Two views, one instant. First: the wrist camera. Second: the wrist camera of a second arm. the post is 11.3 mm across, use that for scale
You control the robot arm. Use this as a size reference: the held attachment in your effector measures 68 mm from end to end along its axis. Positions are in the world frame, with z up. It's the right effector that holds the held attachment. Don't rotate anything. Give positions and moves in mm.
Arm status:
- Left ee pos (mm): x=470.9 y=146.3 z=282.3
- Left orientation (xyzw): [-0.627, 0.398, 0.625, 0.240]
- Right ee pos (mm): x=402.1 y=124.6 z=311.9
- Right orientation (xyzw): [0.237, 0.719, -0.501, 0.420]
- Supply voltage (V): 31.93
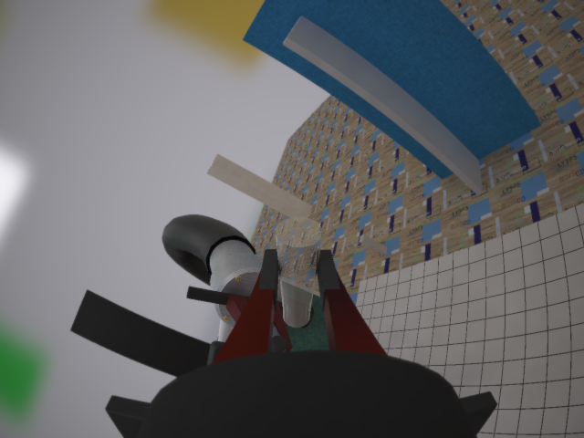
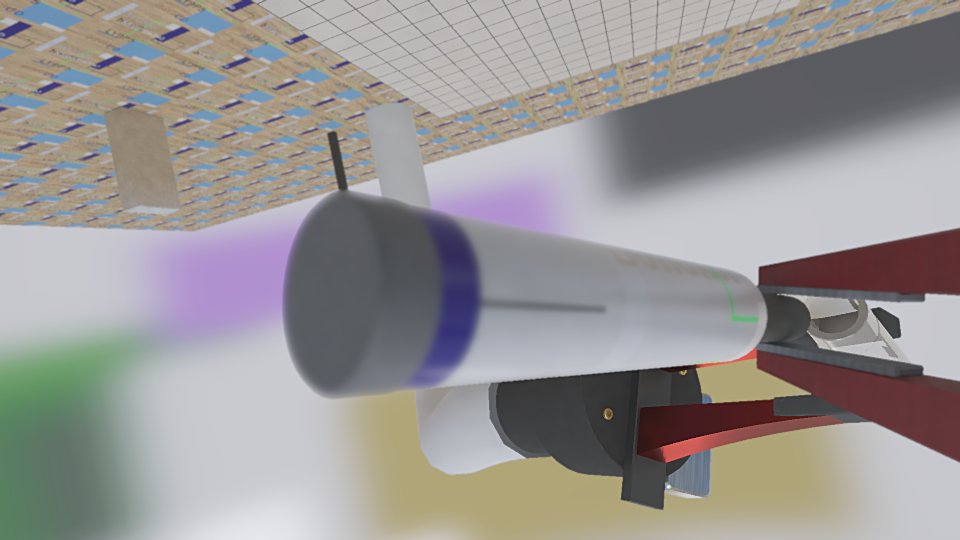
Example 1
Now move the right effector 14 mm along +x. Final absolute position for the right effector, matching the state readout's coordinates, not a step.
x=416.1 y=124.6 z=311.9
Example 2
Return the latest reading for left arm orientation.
[-0.627, 0.398, 0.625, 0.240]
